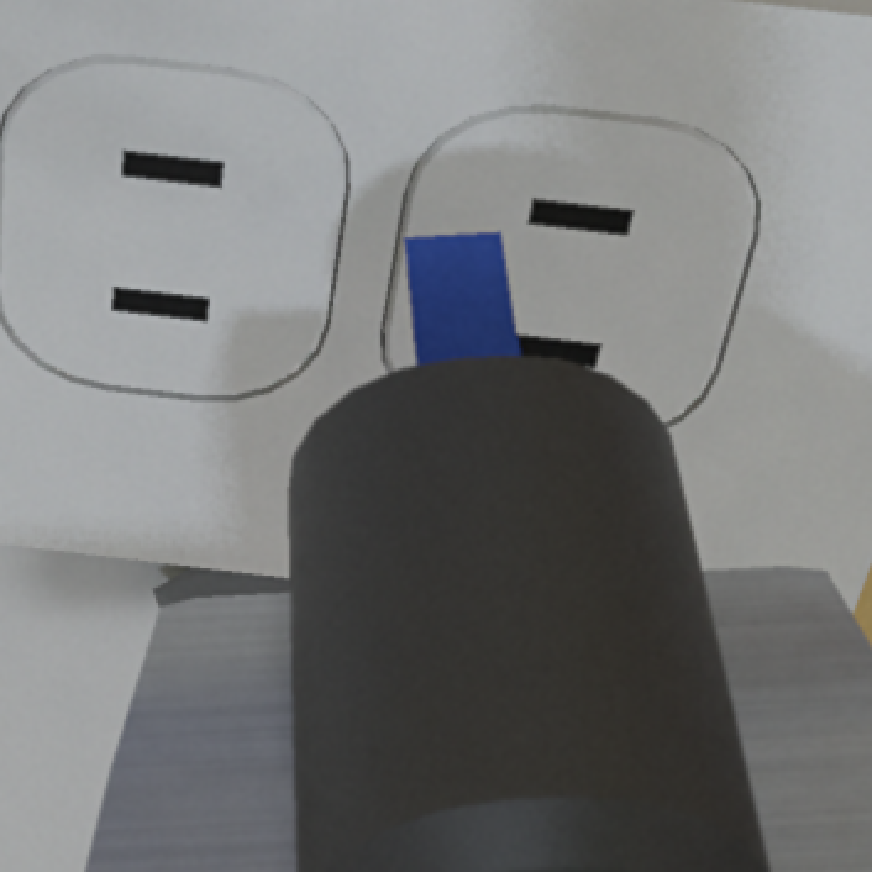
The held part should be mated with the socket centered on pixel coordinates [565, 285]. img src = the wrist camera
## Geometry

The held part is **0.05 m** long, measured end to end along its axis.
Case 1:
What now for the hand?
Swing the held part's tail end 4° left, pivoting on its tip. Roll it 9° clockwise, as seen from its tail end. Shift the held part 0.0077 m right and 0.0067 m away from the camera. Then slide it straight in.
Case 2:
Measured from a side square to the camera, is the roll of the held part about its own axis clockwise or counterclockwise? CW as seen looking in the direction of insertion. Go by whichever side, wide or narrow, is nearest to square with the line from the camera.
clockwise
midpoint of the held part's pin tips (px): (454, 311)
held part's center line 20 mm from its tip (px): (482, 545)
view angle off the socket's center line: 41°
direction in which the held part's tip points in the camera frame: [-0.01, -0.56, 0.83]
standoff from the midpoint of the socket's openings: 0.0100 m
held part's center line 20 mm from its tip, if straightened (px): (456, 539)
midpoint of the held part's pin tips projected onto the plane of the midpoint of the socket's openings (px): (453, 216)
